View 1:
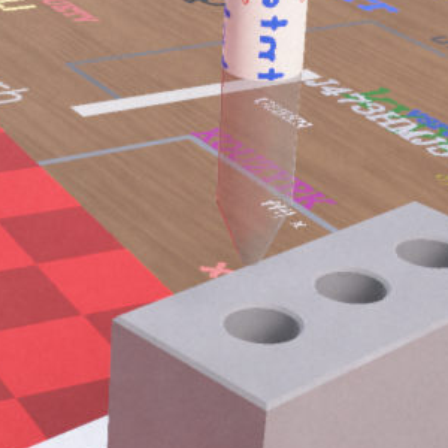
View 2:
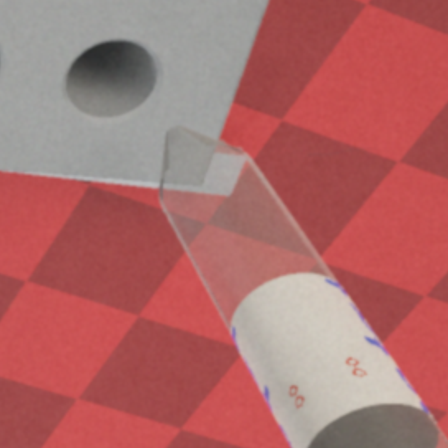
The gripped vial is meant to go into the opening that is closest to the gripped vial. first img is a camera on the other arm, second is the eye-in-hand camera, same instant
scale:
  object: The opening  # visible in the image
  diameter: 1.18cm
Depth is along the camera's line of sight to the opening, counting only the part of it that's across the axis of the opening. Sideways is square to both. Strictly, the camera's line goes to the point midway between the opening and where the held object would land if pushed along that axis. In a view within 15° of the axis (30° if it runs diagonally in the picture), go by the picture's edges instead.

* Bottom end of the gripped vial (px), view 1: (250,261)
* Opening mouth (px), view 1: (262,322)
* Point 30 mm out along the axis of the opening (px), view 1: (278,140)
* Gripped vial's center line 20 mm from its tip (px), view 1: (257,136)
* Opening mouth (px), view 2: (112,82)
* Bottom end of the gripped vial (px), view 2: (176,134)
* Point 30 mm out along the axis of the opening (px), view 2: (187,233)
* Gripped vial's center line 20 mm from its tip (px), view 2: (244,245)
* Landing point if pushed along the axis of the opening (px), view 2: (147,81)
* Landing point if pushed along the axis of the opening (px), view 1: (244,333)

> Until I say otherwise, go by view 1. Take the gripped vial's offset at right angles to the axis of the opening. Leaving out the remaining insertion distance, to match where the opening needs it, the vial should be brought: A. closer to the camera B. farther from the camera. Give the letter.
B

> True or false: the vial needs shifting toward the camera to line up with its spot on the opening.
False

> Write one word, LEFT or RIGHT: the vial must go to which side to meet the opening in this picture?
RIGHT

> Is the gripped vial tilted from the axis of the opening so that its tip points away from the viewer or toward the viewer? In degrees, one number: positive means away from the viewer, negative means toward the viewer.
2

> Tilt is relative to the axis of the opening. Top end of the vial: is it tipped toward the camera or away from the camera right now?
toward

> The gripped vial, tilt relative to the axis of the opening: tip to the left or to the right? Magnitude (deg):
Right, 1 deg
